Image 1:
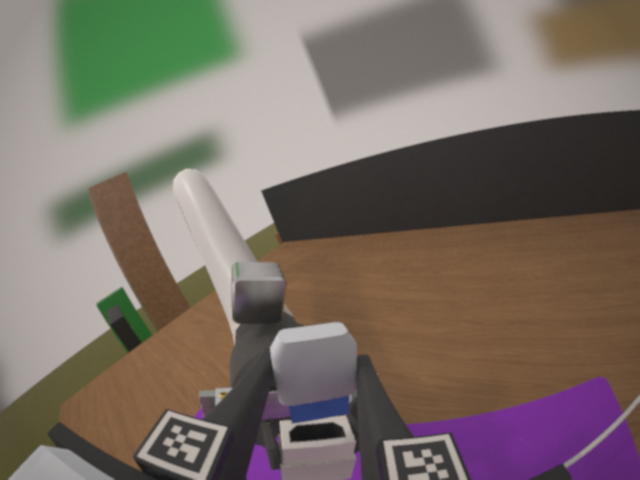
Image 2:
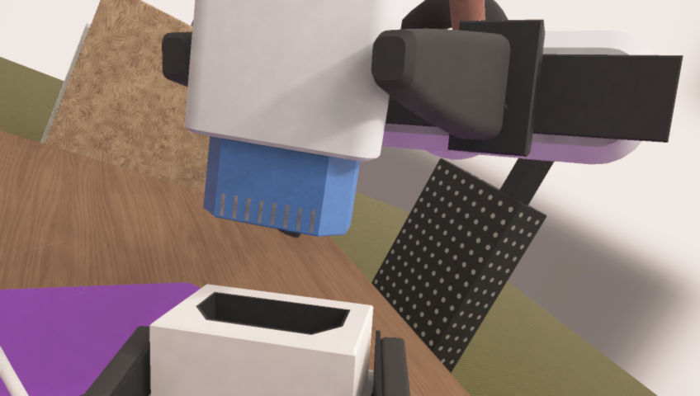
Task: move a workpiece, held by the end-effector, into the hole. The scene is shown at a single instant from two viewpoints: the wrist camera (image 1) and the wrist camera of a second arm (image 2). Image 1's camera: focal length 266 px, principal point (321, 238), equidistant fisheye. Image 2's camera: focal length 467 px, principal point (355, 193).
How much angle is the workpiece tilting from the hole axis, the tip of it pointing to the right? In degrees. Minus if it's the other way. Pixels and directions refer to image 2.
-5
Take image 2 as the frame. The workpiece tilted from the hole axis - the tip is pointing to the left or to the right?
Left
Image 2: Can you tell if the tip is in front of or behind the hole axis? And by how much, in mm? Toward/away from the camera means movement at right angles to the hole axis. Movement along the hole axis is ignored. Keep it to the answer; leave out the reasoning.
Behind, 0.8 mm
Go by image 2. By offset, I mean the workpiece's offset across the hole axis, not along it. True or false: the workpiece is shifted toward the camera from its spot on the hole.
False
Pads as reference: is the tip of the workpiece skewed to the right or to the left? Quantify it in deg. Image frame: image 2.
Left, 5 degrees
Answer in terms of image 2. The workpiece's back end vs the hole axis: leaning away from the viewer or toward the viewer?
Toward
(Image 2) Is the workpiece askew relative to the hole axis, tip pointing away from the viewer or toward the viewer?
Away
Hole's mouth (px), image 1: (316, 431)
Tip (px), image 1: (318, 411)
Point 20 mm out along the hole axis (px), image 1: (318, 403)
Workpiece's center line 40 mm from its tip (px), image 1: (312, 334)
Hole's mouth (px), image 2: (270, 313)
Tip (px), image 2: (274, 220)
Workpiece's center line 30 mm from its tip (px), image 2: (298, 26)
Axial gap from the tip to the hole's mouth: 15.5 mm
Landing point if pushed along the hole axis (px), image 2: (271, 311)
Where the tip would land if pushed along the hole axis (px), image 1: (317, 433)
